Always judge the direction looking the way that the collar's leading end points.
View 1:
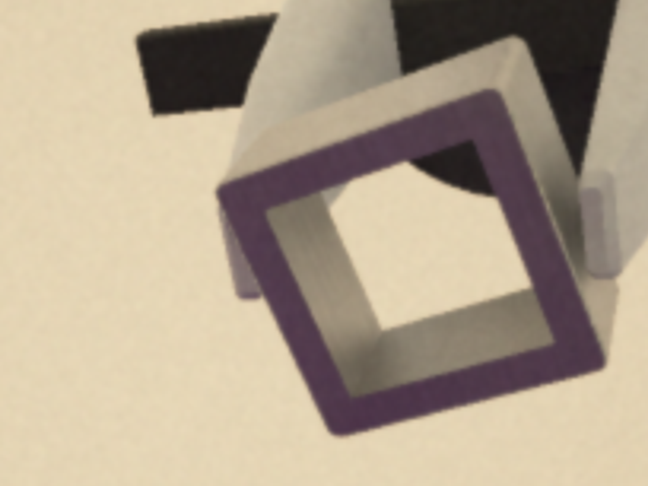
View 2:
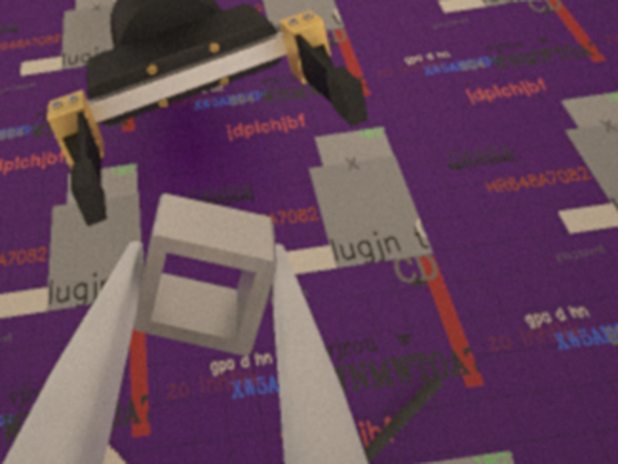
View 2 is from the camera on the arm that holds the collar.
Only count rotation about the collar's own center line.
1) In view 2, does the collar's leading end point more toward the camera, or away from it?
Away
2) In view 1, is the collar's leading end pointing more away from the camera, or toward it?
Toward
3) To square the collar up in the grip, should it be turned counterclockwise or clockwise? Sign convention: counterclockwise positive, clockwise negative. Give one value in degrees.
14
